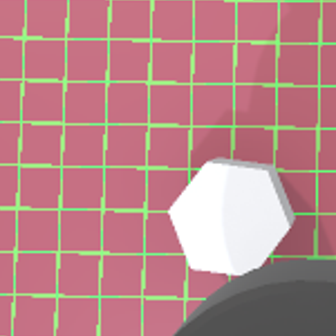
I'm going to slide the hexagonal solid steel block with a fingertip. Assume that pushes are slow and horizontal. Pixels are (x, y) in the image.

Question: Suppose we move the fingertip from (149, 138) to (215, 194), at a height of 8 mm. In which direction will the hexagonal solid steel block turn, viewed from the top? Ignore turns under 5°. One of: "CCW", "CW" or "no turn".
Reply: no turn
